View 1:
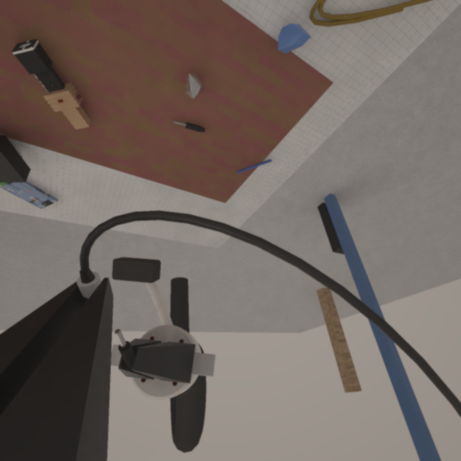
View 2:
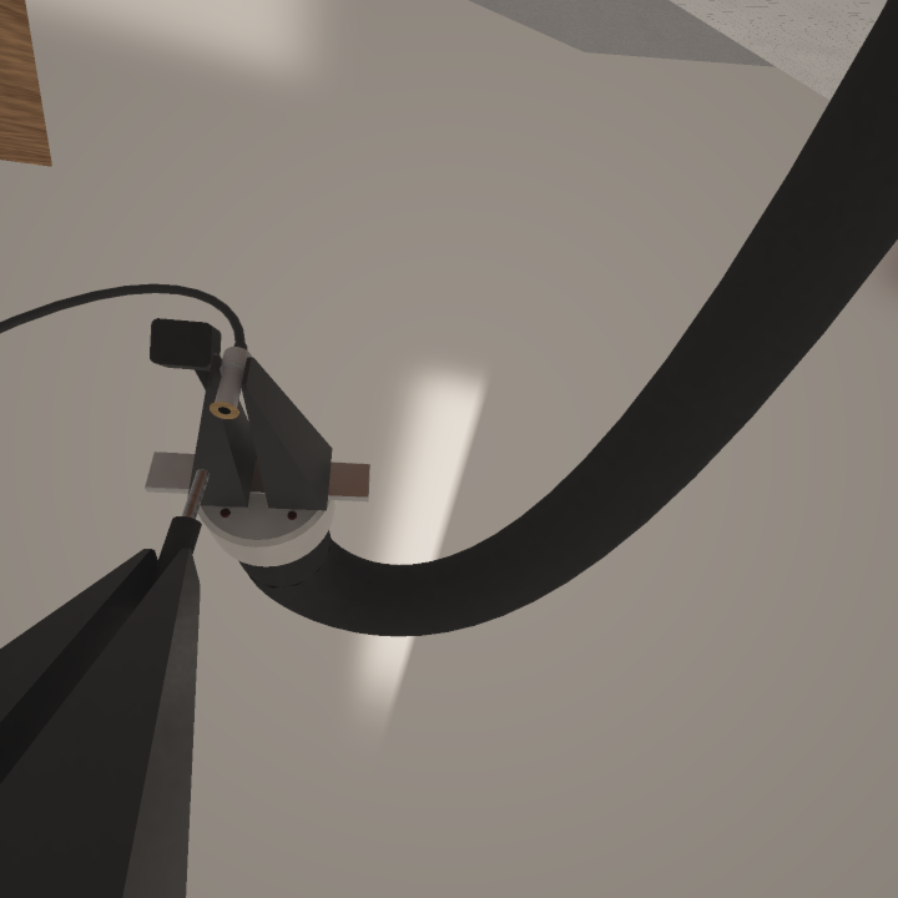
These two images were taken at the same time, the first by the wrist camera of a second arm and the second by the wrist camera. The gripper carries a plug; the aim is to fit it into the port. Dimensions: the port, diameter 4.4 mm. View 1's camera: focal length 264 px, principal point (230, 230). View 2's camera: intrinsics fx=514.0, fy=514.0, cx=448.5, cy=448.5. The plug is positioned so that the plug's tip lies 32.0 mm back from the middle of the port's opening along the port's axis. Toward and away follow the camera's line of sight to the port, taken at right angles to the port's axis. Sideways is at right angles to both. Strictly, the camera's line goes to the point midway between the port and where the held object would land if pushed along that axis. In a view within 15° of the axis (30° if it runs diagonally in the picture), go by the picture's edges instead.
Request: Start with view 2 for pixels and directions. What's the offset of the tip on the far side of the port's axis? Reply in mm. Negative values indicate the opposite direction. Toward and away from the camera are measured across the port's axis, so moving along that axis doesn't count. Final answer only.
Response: -8.7

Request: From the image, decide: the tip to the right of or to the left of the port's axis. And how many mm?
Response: 1.4 mm left
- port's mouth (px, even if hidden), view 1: (102, 312)
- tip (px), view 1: (117, 330)
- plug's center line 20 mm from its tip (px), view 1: (124, 347)
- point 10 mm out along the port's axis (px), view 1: (106, 322)
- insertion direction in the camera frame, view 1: [0.02, -0.81, -0.58]
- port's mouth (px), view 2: (224, 410)
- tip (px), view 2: (203, 471)
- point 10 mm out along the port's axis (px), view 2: (218, 432)
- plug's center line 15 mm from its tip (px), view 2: (190, 513)
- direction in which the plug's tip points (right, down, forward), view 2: [0.02, -0.83, 0.55]
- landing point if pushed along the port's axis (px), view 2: (223, 395)
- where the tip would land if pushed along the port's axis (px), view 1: (105, 300)

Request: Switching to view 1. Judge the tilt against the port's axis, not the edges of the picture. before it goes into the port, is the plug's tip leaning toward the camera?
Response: no

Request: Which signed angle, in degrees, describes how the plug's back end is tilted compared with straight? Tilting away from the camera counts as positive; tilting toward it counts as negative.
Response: -3°
